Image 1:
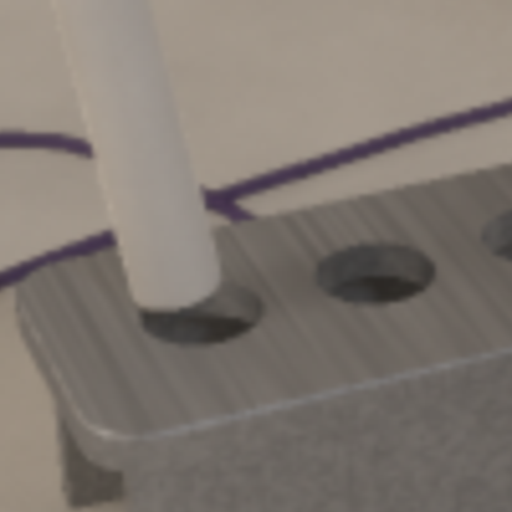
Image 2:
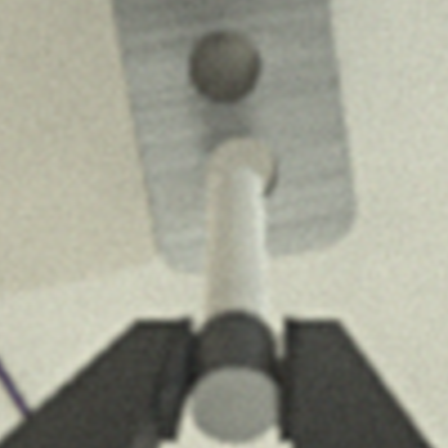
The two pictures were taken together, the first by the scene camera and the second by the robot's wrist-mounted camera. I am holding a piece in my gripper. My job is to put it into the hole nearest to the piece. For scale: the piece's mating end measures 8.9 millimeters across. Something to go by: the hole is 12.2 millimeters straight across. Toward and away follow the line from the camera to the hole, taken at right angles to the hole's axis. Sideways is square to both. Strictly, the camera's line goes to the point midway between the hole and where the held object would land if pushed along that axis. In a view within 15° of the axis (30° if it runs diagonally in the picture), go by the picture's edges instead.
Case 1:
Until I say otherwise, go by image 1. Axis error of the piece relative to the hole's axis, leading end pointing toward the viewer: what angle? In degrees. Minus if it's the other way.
6
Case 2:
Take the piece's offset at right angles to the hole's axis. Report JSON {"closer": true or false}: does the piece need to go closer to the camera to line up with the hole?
{"closer": true}
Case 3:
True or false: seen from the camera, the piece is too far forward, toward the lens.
False
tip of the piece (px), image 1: x=178, y=291
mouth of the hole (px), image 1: x=201, y=312
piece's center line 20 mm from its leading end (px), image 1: x=129, y=104
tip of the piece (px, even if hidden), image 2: x=235, y=187
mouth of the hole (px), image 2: x=241, y=173
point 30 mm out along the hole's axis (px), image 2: x=270, y=229
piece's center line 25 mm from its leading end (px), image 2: x=235, y=260
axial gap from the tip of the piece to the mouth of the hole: 2 mm
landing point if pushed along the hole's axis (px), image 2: x=233, y=184
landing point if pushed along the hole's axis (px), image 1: x=180, y=308
